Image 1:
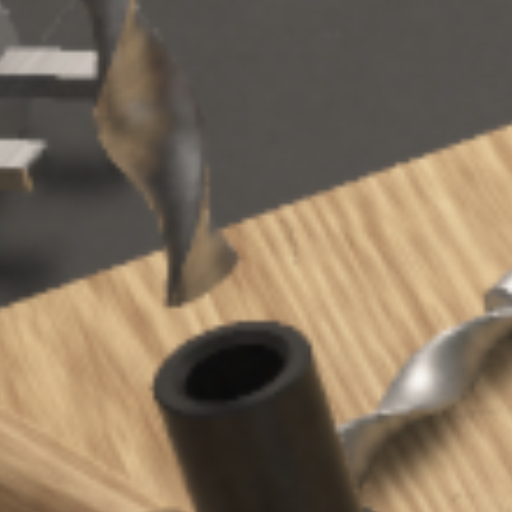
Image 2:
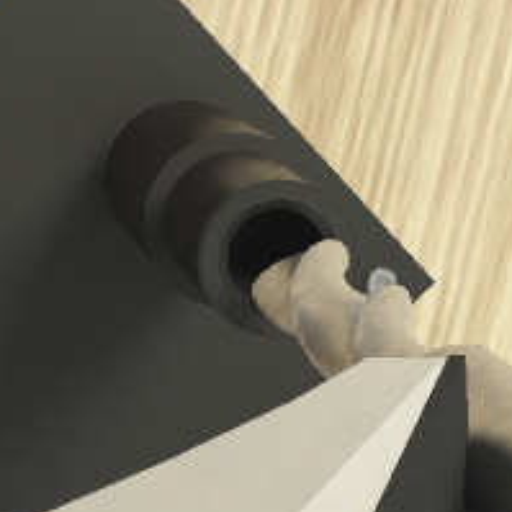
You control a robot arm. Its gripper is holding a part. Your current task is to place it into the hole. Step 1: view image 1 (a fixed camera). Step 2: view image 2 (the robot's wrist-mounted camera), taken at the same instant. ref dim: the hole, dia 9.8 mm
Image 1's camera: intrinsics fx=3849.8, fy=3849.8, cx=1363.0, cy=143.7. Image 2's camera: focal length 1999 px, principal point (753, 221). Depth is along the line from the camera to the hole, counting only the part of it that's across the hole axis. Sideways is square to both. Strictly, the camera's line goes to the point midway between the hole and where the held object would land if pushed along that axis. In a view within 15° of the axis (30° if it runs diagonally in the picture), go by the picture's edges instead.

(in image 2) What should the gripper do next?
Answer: It's lined up and straight, so push it straight in.
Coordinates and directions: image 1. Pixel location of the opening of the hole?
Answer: (231, 365)
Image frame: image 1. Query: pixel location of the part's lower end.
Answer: (202, 280)
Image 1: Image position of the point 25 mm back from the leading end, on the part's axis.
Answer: (130, 67)
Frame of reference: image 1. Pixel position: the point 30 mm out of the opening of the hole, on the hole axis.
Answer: (146, 116)
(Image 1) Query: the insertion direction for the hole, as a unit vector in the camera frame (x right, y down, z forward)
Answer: [0.10, 0.82, 0.56]
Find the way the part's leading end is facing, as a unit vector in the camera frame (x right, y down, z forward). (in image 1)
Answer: [0.10, 0.82, 0.56]
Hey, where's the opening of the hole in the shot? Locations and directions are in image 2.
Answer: (279, 258)
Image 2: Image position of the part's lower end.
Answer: (300, 276)
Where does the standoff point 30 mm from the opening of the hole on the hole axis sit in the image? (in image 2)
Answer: (344, 315)
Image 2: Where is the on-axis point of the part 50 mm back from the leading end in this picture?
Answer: (437, 395)
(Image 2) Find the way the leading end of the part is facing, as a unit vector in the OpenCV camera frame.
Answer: [-0.40, -0.14, 0.91]
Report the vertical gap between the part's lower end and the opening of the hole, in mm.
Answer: 10.6 mm
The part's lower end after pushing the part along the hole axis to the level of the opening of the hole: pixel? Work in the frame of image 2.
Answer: (279, 258)
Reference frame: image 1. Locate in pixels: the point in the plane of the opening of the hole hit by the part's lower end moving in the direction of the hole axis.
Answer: (231, 365)
